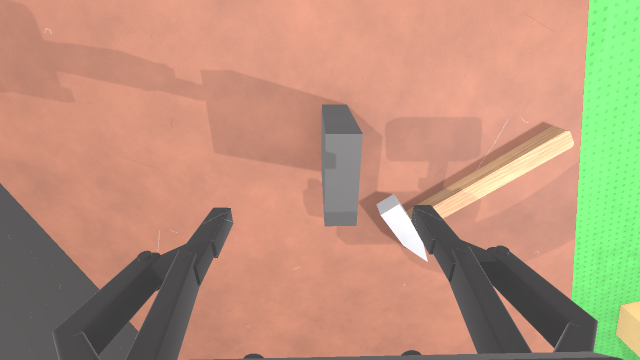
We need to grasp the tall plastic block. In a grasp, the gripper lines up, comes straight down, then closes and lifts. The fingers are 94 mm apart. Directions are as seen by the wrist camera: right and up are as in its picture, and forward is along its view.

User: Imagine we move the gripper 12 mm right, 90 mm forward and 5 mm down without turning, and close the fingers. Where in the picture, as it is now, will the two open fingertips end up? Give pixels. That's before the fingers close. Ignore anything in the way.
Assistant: (279, 207) and (391, 206)

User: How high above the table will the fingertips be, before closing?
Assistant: 60 mm

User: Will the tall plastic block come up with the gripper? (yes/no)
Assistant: no

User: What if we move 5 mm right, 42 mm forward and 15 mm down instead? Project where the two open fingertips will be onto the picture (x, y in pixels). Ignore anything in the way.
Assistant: (259, 229) and (398, 227)

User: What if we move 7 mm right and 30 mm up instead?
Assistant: (246, 158) and (425, 156)

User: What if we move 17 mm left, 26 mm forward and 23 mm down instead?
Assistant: (216, 247) and (370, 245)

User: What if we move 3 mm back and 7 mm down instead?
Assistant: (230, 229) and (413, 226)
